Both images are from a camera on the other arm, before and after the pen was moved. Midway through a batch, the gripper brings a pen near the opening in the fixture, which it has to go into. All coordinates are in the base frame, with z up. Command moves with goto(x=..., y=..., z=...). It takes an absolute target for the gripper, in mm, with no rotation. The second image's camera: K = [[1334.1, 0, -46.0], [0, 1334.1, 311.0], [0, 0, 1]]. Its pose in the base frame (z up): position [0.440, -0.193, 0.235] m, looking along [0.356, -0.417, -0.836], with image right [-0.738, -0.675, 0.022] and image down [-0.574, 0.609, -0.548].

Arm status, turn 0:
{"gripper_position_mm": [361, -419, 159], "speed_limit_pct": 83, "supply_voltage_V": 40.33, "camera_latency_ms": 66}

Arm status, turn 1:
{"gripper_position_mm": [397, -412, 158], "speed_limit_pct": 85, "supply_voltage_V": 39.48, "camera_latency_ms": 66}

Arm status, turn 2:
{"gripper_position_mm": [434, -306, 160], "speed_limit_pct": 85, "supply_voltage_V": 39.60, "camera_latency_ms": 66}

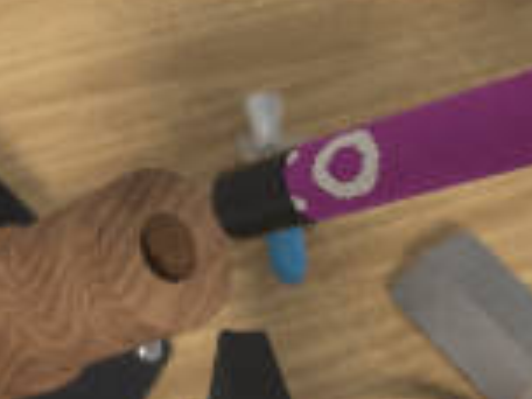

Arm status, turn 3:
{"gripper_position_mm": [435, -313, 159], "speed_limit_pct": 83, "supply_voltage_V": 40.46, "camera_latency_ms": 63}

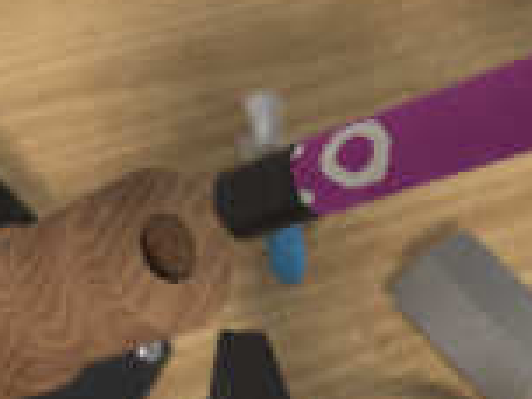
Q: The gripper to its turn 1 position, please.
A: goto(x=397, y=-412, z=158)
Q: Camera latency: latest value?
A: 63 ms
